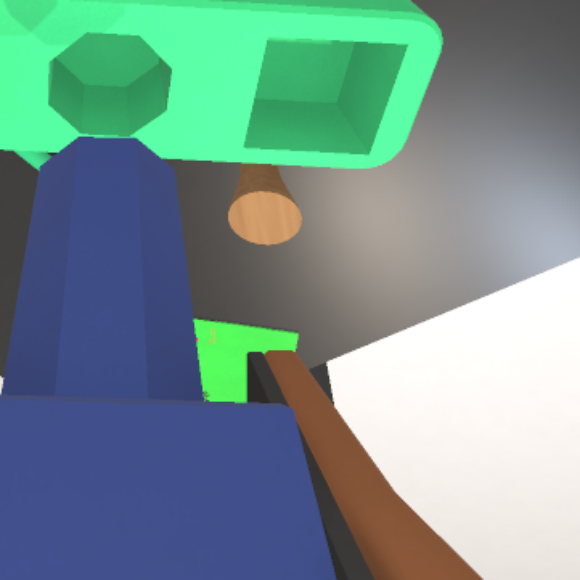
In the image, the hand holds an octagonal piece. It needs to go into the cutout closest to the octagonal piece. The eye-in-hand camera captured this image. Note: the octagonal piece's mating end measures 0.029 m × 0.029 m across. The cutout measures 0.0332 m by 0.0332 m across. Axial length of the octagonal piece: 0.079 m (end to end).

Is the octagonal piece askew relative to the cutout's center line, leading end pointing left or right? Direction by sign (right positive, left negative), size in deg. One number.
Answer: 1
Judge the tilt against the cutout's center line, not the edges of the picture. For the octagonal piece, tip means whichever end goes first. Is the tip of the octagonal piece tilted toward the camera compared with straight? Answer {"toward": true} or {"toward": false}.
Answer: {"toward": true}
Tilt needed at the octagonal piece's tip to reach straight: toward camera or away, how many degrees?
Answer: Away, 2°
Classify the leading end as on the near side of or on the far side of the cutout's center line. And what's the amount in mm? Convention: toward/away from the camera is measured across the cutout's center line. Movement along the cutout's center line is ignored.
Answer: 3.3 mm to the far side
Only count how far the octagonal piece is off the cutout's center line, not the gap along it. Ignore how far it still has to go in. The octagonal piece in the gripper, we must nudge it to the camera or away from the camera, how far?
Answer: To the camera, 3.3 mm.
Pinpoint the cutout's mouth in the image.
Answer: [108, 87]
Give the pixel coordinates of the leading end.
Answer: [106, 184]
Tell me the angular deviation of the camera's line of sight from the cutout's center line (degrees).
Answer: 34
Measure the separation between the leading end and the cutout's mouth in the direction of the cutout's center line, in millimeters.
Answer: 33.5
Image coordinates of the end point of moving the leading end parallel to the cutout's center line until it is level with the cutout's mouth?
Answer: [106, 97]
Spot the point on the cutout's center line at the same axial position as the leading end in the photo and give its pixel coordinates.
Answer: [109, 172]
